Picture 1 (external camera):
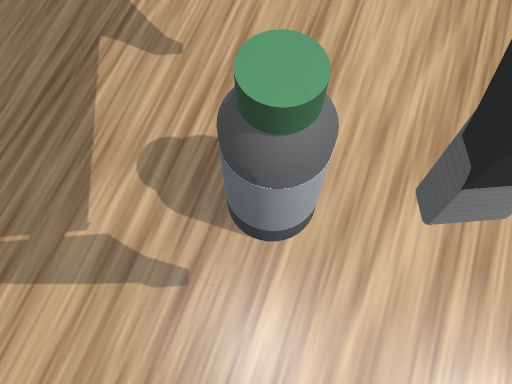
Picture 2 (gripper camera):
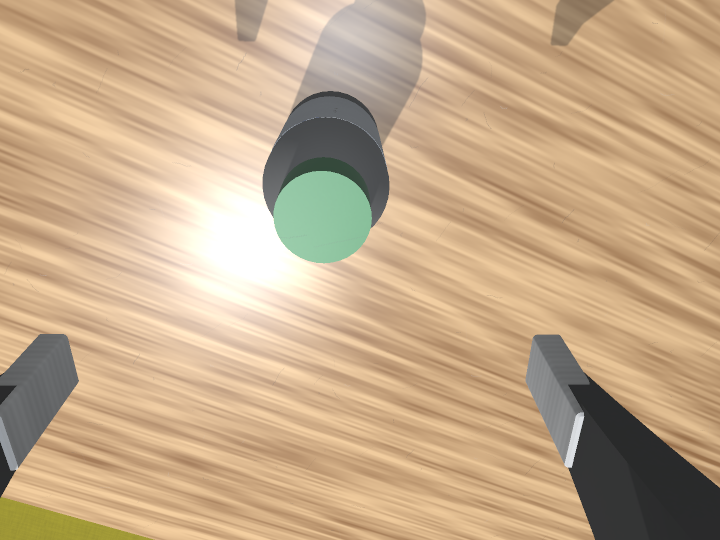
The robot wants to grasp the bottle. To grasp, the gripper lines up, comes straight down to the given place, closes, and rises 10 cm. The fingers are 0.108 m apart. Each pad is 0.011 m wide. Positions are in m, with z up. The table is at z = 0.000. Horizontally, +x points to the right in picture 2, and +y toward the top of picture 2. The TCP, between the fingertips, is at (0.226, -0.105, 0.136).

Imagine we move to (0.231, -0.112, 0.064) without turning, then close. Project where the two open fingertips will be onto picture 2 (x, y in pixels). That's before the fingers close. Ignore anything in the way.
(180, 256) and (479, 257)

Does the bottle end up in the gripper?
No.
